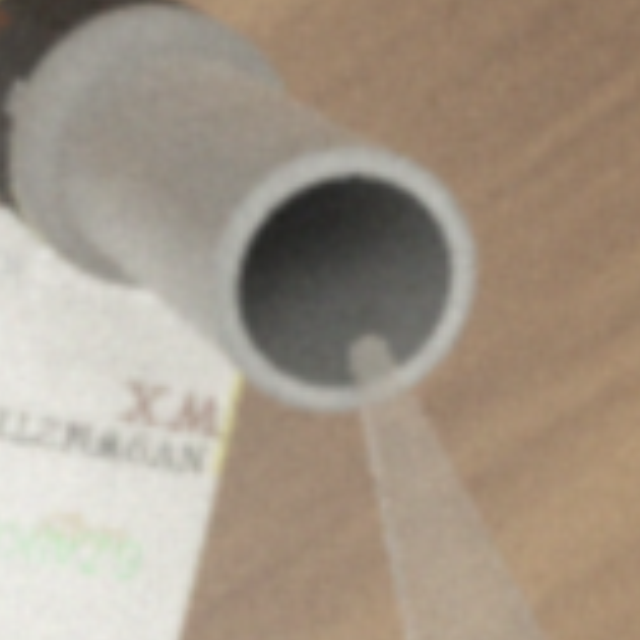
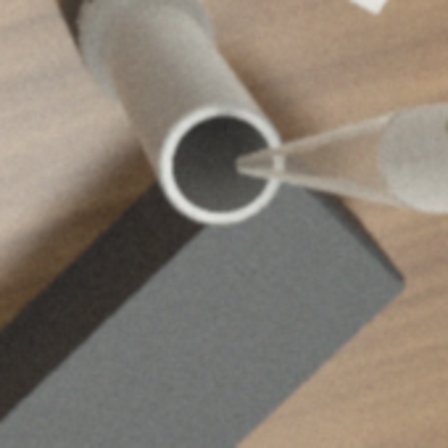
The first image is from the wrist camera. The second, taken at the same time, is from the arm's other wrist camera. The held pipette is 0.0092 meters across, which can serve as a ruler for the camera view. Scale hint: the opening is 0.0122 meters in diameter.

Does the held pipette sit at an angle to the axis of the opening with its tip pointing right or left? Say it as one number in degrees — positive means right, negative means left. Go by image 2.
-8
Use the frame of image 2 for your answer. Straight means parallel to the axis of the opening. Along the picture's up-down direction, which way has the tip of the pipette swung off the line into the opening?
Downward
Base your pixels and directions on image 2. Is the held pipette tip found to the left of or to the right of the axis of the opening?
right
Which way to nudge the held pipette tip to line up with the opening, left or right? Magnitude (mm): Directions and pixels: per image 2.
left, 1.1 mm
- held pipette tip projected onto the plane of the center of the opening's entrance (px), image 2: [231, 145]
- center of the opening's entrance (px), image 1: [344, 282]
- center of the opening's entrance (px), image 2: [222, 164]
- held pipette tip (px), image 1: [368, 350]
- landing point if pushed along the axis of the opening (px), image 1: [337, 327]
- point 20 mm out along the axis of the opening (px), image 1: [440, 348]
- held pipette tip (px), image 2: [243, 164]
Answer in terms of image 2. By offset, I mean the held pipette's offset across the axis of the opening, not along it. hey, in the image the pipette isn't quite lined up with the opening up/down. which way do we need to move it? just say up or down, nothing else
down
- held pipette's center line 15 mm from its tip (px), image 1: [423, 502]
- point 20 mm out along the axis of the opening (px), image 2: [258, 224]
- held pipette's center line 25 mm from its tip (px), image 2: [327, 161]
